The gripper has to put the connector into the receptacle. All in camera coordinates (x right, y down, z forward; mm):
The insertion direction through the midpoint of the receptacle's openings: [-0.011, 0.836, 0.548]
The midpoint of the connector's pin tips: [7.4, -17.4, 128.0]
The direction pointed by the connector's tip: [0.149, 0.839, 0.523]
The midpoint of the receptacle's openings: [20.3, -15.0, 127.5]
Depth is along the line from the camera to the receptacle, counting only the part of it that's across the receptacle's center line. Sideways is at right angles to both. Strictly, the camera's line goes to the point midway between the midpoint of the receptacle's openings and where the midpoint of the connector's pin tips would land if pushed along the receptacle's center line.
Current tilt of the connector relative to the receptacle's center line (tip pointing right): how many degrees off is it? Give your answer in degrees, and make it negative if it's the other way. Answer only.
9.3
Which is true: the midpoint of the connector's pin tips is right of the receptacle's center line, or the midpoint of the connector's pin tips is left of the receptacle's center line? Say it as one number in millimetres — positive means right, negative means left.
-13.0
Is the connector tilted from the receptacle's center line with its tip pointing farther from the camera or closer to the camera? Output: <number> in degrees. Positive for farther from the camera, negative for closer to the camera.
-0.2
